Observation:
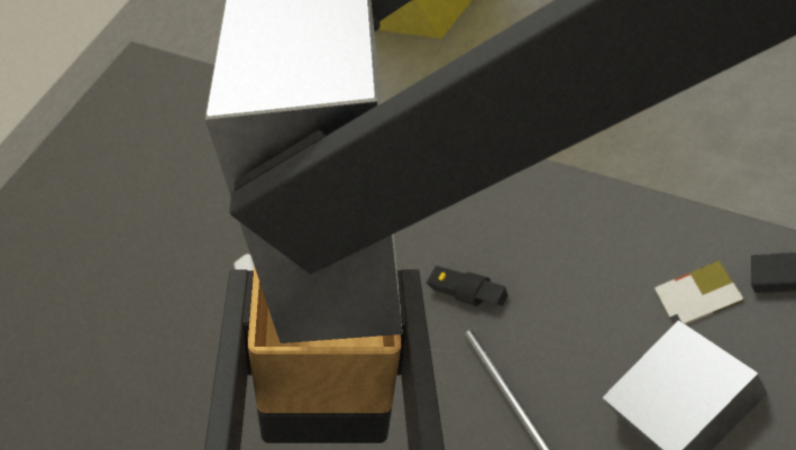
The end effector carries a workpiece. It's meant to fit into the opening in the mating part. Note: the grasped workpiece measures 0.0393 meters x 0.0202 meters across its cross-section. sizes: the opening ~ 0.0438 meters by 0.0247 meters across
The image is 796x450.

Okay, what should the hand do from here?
Tilt the workpiece's rear end 8° right, pivoting on its leading end. Shift the workpiece 3 mm left and 6 mm farther from the camera. Then slide it straight in.

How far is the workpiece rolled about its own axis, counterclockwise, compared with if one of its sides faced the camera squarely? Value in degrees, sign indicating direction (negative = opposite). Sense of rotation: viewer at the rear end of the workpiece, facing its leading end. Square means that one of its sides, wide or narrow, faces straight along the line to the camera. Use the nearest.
-8

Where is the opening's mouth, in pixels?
[324, 250]

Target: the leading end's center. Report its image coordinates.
[339, 247]

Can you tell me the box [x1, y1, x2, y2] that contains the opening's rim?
[254, 171, 394, 346]

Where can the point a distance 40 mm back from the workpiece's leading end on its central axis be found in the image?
[305, 70]

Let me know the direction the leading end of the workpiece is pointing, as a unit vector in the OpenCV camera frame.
[0.14, 0.68, 0.72]

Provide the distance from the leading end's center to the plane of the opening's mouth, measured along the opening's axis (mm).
8 mm

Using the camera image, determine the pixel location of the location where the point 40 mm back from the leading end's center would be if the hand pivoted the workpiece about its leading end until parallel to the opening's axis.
[343, 69]

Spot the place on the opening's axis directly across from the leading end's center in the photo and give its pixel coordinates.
[324, 222]

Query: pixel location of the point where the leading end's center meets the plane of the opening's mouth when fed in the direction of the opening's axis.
[338, 275]
